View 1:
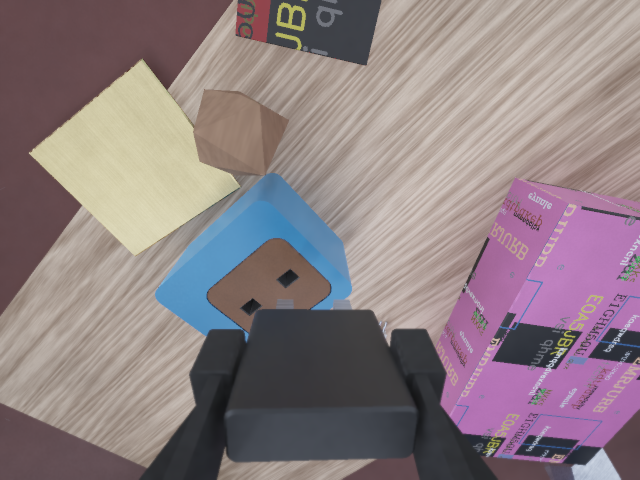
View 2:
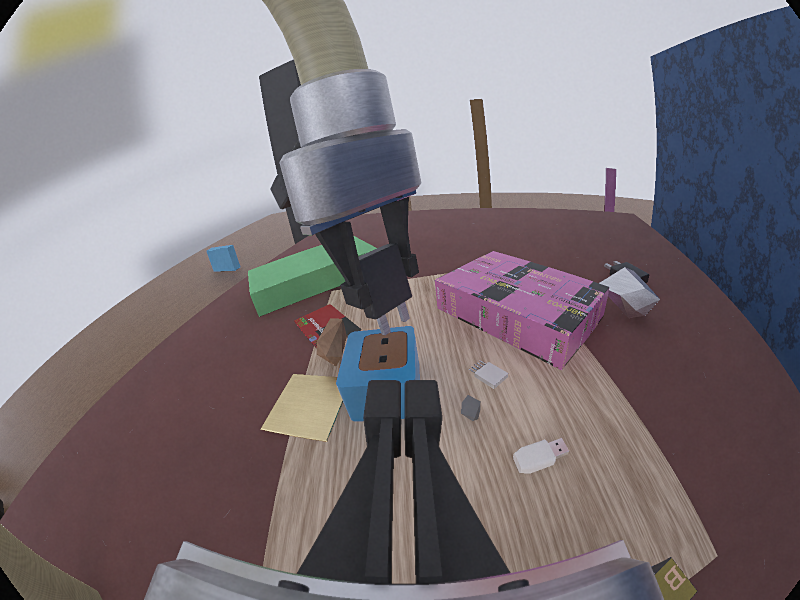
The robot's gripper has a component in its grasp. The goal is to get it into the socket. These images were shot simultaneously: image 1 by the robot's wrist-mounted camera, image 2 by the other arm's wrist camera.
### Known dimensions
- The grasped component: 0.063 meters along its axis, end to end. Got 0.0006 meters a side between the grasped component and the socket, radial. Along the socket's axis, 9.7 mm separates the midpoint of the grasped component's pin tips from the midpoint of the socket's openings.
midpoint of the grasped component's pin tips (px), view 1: (313, 303)
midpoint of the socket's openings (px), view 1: (269, 293)
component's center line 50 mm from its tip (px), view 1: (319, 394)
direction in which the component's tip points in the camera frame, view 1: [-0.05, -0.26, 0.96]
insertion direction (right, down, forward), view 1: [-0.03, -0.45, 0.89]
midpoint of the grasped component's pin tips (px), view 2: (396, 326)
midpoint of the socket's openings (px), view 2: (383, 349)
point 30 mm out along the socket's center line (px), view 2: (376, 317)
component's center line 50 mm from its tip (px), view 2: (377, 268)
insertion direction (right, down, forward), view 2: [0.14, 0.86, 0.49]
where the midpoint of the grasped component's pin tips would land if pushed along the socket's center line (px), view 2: (398, 336)
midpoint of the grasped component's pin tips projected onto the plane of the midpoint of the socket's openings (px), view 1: (313, 289)
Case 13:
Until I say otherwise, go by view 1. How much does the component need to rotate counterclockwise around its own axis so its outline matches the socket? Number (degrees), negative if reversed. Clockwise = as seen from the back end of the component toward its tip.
+42.9
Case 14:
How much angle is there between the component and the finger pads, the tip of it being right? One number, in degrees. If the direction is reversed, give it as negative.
-2.6
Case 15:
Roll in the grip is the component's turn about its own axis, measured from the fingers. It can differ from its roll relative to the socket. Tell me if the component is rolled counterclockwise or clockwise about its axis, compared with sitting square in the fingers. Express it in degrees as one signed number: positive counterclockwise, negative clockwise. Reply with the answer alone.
-1.5
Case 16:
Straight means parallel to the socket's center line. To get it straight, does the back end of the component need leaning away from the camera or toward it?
Away from the camera
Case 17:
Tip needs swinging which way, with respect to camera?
Toward the camera.
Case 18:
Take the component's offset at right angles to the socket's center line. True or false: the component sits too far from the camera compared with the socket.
False
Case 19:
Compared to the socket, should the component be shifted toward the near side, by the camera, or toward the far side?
Toward the far side, 3.9 mm.
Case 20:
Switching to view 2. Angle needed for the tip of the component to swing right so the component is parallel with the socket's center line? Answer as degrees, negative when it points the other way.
-6.1
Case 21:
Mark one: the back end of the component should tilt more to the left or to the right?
right
